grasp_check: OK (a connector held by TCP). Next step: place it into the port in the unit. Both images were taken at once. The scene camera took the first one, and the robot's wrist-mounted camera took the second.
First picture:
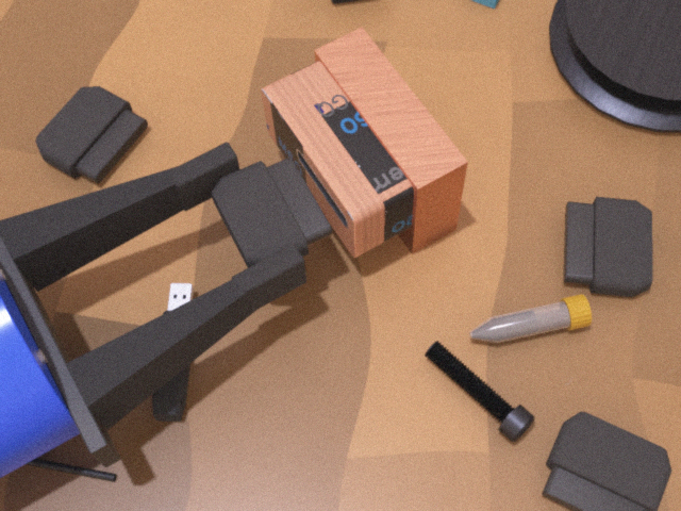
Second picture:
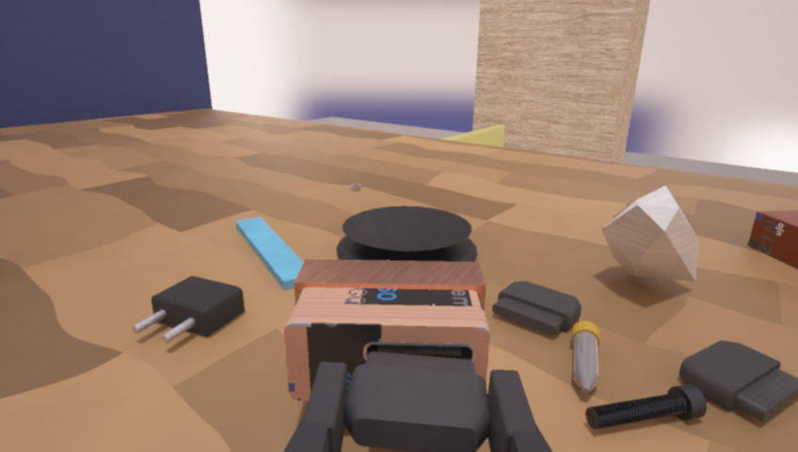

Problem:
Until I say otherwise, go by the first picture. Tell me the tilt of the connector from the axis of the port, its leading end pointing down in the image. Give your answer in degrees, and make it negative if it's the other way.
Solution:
4
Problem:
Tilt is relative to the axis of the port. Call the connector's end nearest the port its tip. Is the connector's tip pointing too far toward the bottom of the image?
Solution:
Yes
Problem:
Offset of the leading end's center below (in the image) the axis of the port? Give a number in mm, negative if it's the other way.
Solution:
0.3
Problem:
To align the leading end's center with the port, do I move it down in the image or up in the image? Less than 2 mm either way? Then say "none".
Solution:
none
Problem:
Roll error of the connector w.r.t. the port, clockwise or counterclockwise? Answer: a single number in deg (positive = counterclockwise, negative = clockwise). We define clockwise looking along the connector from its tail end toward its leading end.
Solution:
-1
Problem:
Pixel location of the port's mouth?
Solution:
[321, 188]
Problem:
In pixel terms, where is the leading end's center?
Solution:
[311, 194]
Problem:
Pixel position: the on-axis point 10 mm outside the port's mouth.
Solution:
[298, 200]
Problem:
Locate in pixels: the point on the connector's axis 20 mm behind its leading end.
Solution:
[261, 216]
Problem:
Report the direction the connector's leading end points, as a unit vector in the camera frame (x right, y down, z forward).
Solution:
[0.89, -0.41, 0.20]
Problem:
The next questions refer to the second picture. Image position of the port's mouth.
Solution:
[419, 353]
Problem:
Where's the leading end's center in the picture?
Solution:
[420, 363]
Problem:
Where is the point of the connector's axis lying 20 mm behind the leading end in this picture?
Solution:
[417, 404]
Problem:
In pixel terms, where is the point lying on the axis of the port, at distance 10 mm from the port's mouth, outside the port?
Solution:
[420, 372]
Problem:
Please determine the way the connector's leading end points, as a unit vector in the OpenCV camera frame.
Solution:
[0.09, -0.32, 0.94]
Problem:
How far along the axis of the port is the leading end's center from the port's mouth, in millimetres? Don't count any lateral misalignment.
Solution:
4.8 mm
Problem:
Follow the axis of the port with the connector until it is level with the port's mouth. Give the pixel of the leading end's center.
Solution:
[420, 354]
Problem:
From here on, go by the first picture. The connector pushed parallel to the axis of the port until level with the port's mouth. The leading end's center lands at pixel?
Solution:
[322, 189]
